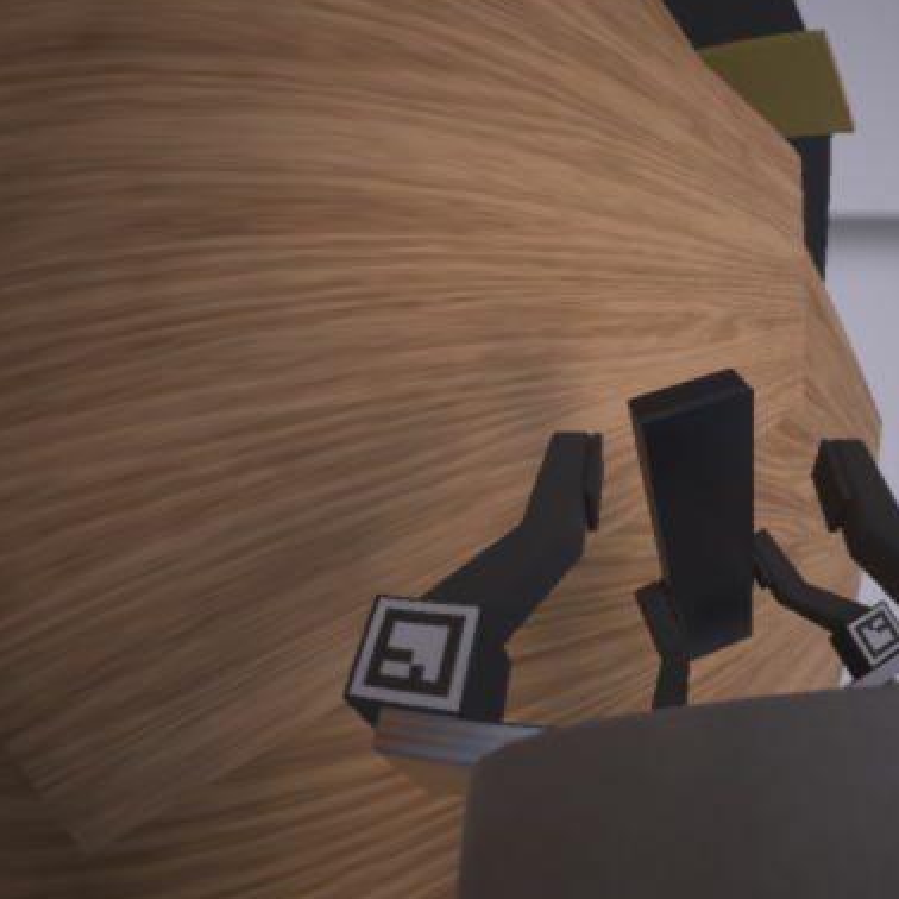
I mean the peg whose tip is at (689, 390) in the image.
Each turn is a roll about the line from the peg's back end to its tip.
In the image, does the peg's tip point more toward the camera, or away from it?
Toward
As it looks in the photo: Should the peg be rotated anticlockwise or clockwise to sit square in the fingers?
Anticlockwise
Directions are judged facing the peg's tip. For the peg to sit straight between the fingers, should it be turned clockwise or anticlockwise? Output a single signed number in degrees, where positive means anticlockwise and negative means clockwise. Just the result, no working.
5
